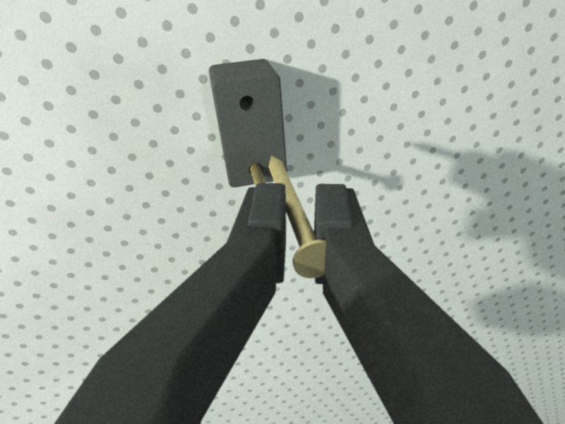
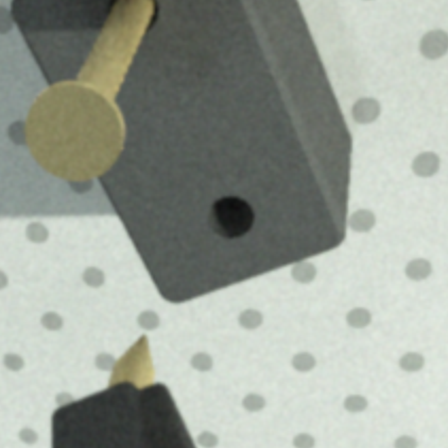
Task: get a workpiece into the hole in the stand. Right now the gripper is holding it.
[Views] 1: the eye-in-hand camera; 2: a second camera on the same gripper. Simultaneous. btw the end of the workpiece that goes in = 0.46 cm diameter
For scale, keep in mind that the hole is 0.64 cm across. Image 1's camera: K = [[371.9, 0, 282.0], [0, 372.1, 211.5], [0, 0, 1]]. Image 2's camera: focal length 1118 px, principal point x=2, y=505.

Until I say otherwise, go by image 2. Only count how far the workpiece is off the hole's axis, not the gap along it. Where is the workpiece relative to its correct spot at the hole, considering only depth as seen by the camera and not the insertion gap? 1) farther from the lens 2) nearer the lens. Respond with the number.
2
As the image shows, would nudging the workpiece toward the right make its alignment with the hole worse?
No
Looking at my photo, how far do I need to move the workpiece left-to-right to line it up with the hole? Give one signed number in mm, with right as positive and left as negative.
+6.6 mm
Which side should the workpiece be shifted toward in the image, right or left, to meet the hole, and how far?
Right, 6.6 mm
